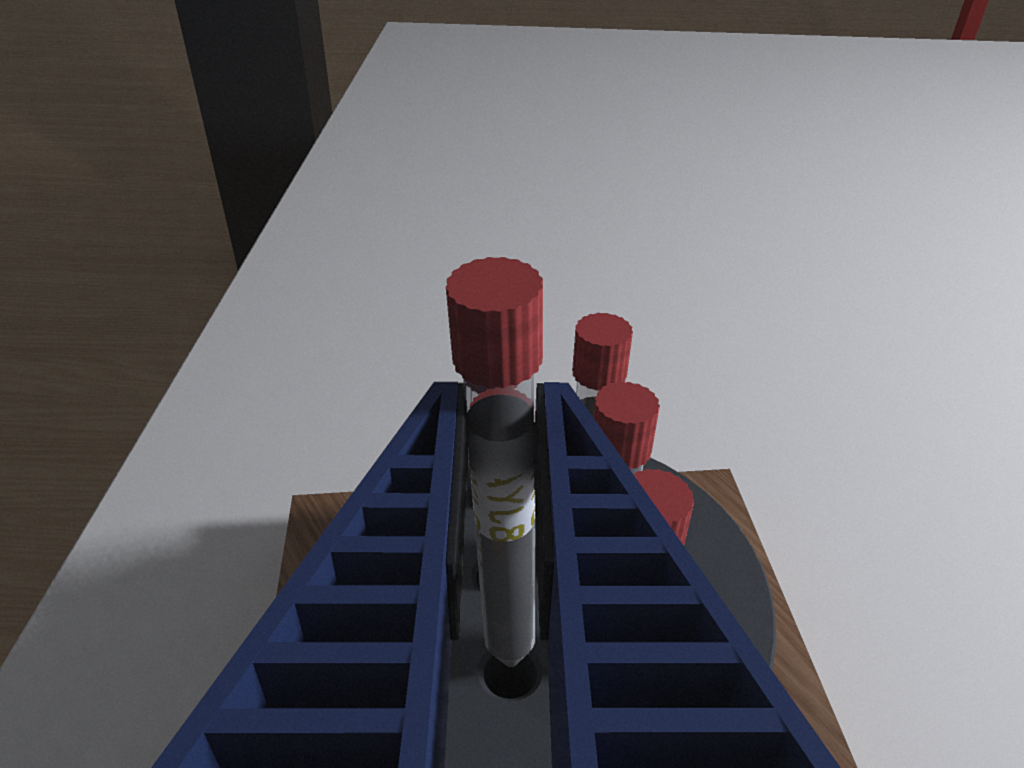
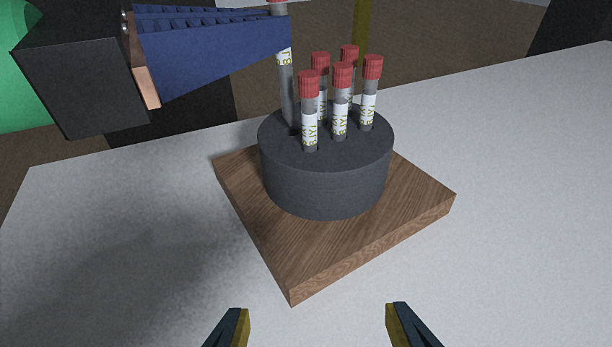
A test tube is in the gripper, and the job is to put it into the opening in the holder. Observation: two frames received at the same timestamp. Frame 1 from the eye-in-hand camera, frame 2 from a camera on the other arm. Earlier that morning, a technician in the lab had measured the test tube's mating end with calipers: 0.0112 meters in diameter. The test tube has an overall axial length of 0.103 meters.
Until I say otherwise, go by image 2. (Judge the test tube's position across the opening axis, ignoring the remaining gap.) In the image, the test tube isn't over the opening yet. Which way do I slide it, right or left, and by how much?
Right, 1 mm

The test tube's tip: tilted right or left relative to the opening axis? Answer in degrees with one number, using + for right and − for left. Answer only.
2

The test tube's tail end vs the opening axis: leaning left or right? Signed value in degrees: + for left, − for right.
2

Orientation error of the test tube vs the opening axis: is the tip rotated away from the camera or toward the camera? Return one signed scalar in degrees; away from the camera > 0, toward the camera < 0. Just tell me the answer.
-1

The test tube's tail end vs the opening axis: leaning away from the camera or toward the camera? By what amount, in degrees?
1° away

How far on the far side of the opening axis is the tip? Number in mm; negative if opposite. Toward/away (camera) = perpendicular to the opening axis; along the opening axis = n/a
0

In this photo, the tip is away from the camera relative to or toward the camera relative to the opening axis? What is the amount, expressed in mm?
0 mm
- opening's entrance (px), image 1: [510, 670]
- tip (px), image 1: [510, 661]
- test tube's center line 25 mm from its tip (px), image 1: [508, 597]
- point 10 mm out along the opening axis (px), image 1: [510, 646]
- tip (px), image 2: [290, 125]
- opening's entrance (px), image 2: [292, 131]
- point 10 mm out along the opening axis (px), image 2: [291, 120]
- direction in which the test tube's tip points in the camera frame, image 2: [0.06, 0.78, 0.63]
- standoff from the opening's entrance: 5 mm
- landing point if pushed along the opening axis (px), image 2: [291, 131]
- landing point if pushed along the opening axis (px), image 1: [510, 674]
